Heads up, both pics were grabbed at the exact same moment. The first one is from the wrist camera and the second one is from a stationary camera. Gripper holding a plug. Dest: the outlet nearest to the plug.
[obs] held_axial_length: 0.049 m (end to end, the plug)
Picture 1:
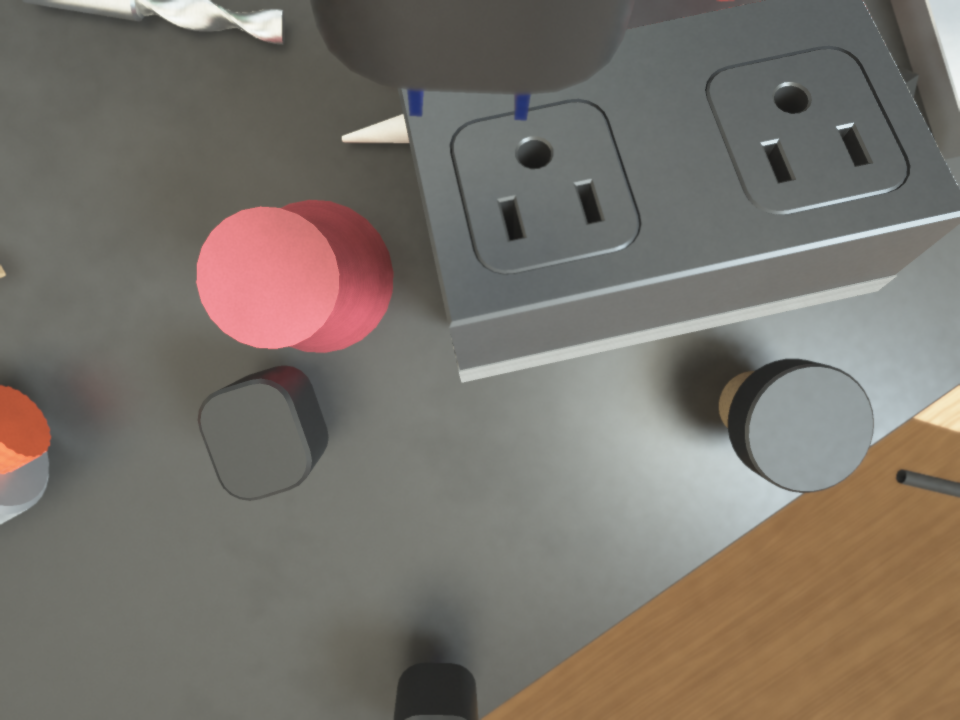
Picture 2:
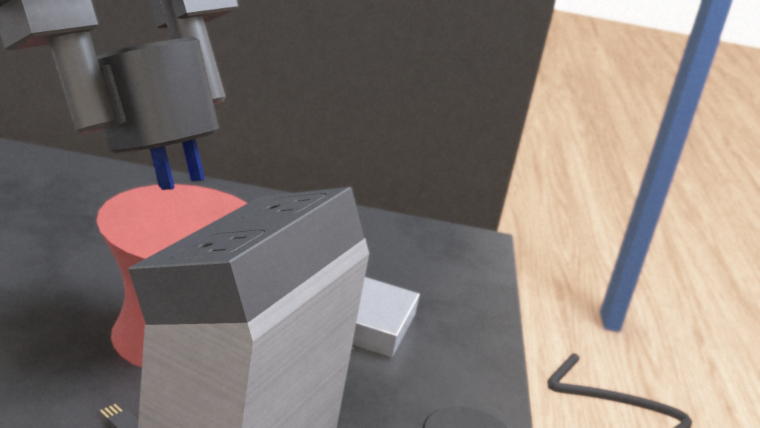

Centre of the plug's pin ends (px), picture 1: x=469, y=66
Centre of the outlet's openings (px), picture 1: x=542, y=182
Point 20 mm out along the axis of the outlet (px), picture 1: x=549, y=98
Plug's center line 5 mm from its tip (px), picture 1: x=470, y=34
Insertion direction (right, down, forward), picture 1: [0.05, 0.31, 0.95]
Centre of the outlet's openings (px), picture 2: x=218, y=244
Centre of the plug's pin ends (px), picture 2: x=174, y=185
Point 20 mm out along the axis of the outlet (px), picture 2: x=202, y=192
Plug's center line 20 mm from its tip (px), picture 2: x=161, y=129
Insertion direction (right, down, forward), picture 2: [0.23, 0.94, 0.24]
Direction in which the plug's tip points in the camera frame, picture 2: [0.19, 0.97, 0.17]
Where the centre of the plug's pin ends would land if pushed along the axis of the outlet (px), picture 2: x=195, y=254
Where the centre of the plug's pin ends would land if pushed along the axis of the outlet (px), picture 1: x=479, y=181

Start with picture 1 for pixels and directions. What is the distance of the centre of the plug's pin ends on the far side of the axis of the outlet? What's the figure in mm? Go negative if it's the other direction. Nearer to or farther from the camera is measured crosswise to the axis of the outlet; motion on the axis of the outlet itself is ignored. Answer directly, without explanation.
0.5

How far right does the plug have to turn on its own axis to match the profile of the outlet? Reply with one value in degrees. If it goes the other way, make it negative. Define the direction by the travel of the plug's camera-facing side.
13

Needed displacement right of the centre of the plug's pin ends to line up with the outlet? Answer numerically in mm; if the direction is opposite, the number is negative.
10.3

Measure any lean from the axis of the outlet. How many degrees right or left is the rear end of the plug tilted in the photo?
5° right.

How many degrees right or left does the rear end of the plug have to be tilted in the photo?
5° left.

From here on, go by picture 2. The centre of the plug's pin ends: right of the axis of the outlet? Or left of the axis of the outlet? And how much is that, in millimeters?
8.8 mm left

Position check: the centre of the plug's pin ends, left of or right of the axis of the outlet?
Left
